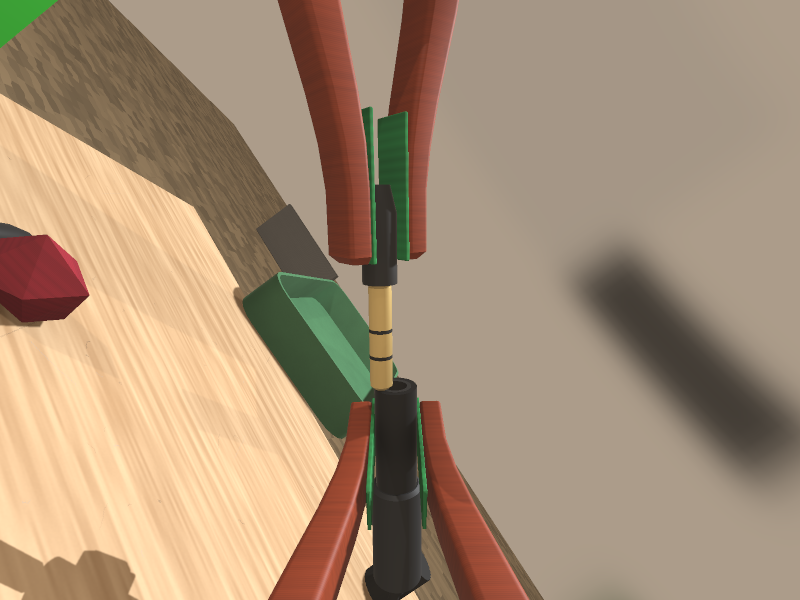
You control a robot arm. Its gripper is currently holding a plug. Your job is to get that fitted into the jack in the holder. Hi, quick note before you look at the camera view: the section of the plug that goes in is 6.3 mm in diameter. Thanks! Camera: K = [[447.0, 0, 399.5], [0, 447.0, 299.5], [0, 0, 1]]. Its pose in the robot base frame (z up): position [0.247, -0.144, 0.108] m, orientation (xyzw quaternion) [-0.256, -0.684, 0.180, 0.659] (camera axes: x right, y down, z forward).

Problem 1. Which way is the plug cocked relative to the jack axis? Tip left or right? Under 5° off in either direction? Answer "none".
none

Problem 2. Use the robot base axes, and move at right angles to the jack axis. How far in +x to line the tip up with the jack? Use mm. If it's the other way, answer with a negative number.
-1.3

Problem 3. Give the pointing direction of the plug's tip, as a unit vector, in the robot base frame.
[-0.11, 0.81, -0.58]

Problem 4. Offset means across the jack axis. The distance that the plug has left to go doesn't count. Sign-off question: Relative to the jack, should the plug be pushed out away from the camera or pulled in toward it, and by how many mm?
Out away from the camera, 1.2 mm

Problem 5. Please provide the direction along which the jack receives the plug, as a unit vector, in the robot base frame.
[-0.11, 0.81, -0.58]

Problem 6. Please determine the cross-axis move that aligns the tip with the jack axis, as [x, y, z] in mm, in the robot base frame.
[-1.3, 2.2, 3.3]

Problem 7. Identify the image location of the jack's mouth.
(395, 385)

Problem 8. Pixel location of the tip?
(381, 387)

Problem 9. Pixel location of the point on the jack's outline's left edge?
(383, 386)

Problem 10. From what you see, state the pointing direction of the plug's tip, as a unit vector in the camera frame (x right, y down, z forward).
[0.01, 0.98, 0.22]

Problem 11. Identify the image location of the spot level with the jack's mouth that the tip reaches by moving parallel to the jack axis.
(381, 387)

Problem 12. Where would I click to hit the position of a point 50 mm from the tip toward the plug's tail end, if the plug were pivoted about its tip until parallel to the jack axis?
(378, 207)
